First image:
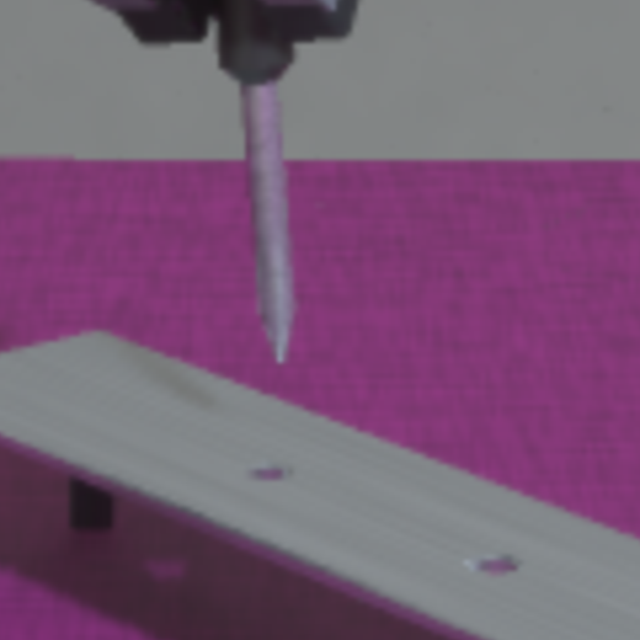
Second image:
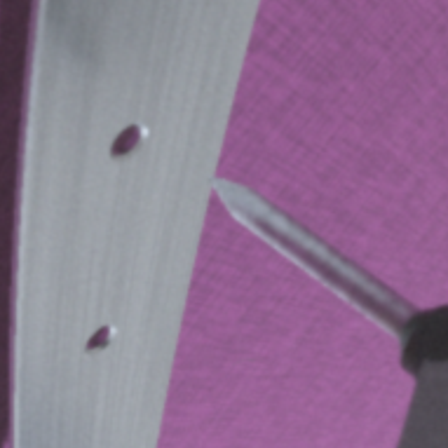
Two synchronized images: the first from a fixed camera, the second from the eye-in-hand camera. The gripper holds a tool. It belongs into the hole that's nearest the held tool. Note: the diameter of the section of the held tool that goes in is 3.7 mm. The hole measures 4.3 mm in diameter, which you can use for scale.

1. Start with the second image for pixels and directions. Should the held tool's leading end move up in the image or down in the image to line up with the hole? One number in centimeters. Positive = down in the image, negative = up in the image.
0.3
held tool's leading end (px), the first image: (281,363)
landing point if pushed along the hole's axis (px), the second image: (150,123)
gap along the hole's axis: 1.1 cm
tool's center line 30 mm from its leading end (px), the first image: (258,78)
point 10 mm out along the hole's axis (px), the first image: (269,379)
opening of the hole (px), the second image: (128,142)
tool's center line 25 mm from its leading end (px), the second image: (377,300)
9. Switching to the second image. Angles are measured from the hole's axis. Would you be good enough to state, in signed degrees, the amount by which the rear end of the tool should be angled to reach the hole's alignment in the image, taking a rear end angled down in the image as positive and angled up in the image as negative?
+5°
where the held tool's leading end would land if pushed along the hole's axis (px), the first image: (279,461)
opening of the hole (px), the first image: (268,470)
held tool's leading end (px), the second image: (210,178)
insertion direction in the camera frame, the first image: [0.05, 0.95, 0.32]
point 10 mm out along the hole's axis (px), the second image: (183,194)
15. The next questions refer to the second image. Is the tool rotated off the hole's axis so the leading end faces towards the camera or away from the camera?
away
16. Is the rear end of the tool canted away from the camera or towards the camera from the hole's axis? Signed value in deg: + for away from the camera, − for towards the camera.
-6
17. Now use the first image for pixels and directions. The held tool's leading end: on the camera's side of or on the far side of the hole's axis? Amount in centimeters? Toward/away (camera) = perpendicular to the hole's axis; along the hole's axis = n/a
far side, 0.3 cm
